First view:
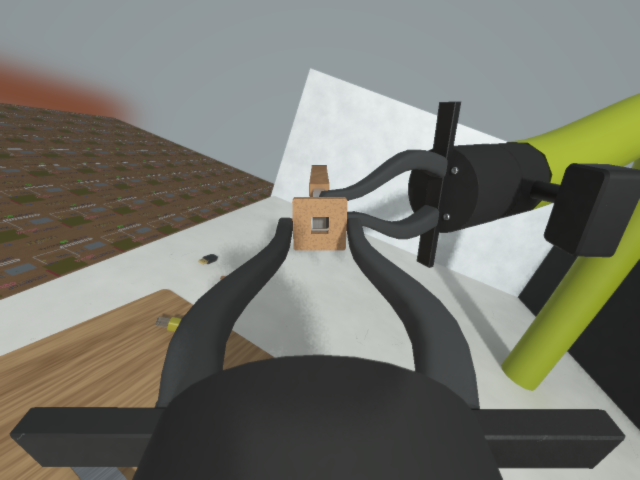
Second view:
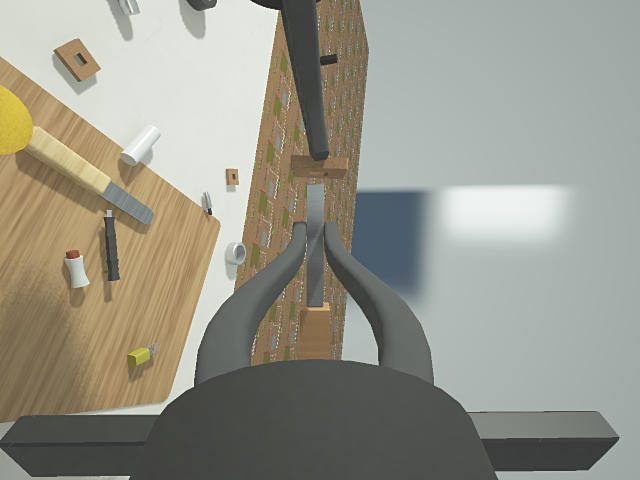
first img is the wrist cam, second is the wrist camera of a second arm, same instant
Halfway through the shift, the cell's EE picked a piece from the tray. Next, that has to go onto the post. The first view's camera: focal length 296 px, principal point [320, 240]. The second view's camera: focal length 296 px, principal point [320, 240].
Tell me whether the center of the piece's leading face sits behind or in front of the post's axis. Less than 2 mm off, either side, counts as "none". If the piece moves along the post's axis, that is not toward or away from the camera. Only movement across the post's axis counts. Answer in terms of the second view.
none
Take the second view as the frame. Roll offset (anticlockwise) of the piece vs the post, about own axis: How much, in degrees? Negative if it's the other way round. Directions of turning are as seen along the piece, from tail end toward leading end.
0
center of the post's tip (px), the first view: [319, 221]
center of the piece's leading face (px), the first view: [319, 222]
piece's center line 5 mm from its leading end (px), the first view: [319, 225]
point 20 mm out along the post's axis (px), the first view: [319, 236]
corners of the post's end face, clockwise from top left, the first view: [312, 215], [326, 215], [326, 228], [313, 228]
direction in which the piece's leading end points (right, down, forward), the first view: [-0.01, -0.35, 0.94]
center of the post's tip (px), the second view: [315, 185]
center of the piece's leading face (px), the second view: [318, 173]
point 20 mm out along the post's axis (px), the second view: [315, 144]
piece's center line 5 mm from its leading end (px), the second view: [319, 163]
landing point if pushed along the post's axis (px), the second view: [318, 185]
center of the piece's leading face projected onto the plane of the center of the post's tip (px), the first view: [319, 218]
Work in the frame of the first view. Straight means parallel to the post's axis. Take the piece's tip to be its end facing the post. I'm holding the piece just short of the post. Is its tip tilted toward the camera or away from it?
Away from the camera.
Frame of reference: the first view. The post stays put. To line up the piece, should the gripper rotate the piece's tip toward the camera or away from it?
Rotate the tip 3° toward the camera.
